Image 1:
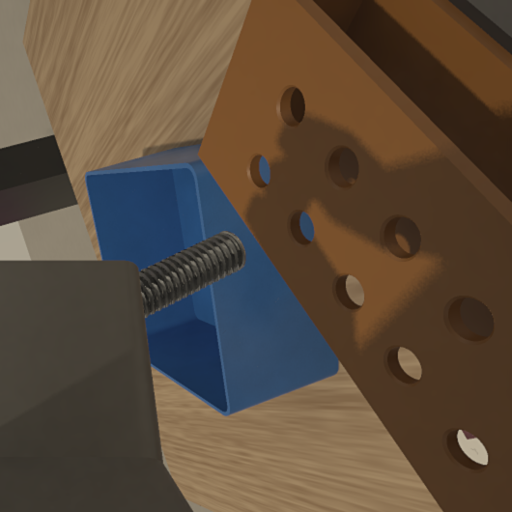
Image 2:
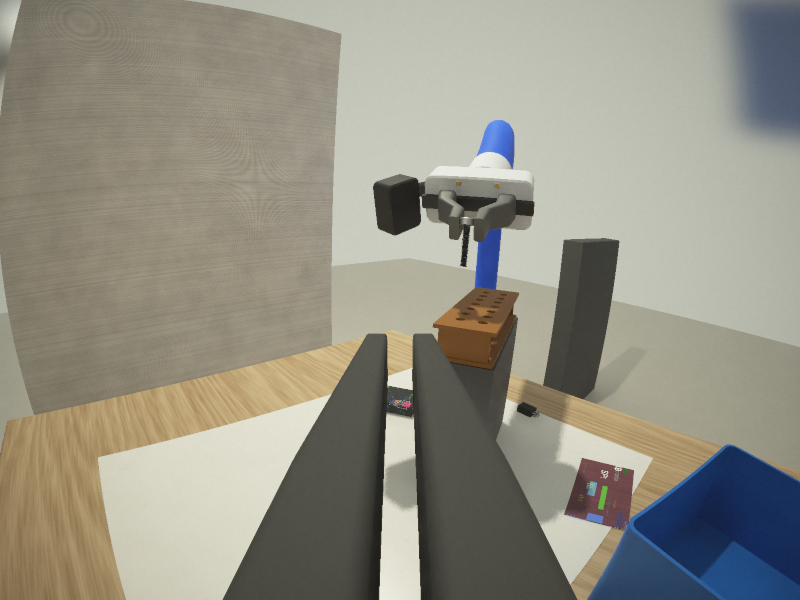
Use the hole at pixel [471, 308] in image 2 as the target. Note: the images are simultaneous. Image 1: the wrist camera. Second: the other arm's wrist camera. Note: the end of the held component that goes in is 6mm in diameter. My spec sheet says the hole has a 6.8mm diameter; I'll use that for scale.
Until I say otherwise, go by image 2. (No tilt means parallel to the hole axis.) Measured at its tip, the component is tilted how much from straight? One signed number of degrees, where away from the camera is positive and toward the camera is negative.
-9°
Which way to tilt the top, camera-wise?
Toward the camera.
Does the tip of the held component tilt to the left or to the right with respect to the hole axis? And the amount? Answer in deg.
left, 1°
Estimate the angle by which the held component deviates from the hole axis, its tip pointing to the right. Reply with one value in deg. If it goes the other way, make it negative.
-1
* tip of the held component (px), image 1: [231, 250]
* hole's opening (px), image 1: [399, 238]
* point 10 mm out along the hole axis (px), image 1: [347, 256]
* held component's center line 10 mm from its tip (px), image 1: [172, 279]
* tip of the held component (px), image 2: [463, 266]
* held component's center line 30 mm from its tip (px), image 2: [466, 227]
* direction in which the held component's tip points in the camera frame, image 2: [-0.09, 0.99, 0.10]
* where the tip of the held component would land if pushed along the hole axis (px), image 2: [460, 307]
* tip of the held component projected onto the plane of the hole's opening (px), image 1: [421, 190]
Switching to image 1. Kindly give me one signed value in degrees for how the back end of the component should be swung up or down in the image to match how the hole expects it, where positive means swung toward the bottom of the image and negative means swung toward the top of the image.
-8°
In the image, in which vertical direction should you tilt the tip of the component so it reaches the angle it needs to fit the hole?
Down
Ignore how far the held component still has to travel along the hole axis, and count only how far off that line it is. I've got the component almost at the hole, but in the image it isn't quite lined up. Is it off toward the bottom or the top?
top
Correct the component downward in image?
Yes
